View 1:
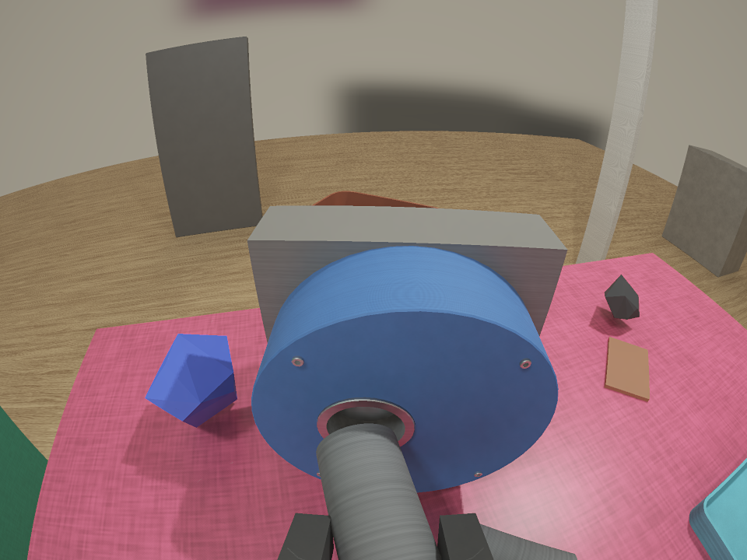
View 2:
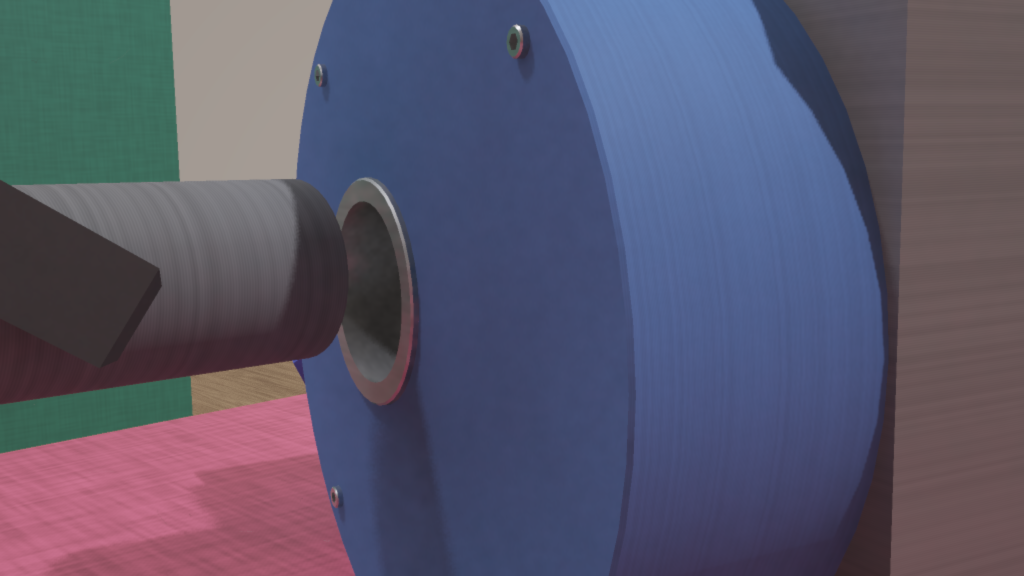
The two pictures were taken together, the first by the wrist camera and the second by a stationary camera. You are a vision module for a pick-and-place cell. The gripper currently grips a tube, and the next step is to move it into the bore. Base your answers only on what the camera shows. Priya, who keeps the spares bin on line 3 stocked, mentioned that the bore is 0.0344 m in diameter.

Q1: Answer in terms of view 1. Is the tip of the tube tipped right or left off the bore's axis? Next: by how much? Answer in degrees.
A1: left, 15.3 degrees
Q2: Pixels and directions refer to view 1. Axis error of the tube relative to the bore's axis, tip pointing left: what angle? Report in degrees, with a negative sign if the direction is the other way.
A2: 15.3
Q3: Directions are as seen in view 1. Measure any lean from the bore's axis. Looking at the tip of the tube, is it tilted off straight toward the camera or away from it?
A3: Away
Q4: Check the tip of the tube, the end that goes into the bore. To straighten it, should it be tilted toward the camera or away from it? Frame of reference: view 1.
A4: Toward the camera
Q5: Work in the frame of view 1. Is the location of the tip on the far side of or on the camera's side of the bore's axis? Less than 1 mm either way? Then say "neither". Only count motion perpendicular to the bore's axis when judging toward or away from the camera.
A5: camera's side
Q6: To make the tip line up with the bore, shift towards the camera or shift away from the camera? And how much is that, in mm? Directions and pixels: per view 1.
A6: away, 5 mm
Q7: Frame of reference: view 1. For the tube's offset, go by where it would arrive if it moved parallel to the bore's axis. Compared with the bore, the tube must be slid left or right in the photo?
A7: Right
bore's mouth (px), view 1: [365, 429]
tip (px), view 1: [356, 447]
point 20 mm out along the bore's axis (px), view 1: [364, 469]
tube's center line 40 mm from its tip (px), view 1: [382, 536]
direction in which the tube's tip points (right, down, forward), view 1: [-0.26, -0.53, 0.81]
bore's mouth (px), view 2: [367, 292]
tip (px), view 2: [296, 269]
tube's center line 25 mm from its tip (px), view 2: [170, 280]
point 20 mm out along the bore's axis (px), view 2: [262, 300]
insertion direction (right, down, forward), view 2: [0.88, -0.08, 0.46]
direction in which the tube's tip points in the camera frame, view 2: [0.73, -0.09, 0.68]
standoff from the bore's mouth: 13 mm
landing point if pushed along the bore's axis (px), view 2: [360, 264]
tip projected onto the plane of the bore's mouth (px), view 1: [358, 423]
